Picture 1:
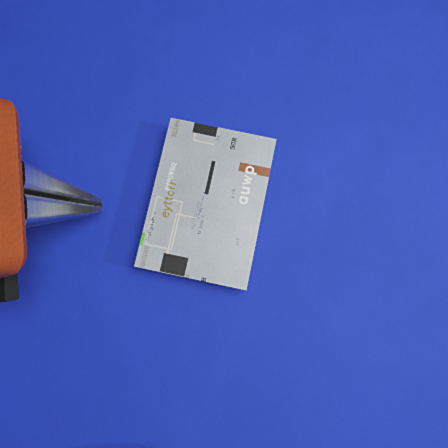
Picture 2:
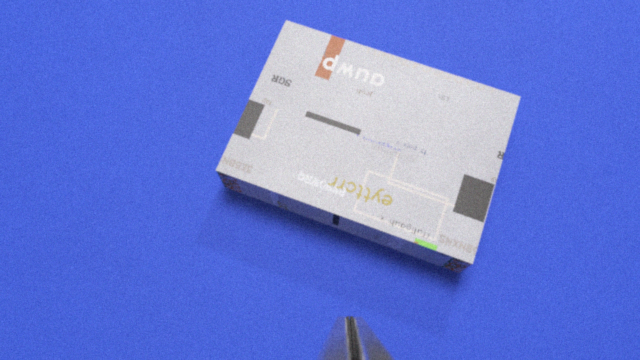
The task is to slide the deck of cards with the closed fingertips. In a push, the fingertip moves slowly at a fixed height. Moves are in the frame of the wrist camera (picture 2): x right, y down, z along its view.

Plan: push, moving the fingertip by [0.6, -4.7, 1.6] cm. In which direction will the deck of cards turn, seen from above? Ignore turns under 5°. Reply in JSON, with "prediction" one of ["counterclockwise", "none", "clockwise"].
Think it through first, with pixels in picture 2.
The push goes from [349, 327] to [364, 180].
In picture 2, it goes mostly up.
The center of mass is at [369, 142].
The push's line passes through the center of mass.
Pushing up, through the center of mass, slides it with almost no turn.
Answer: {"prediction": "none"}
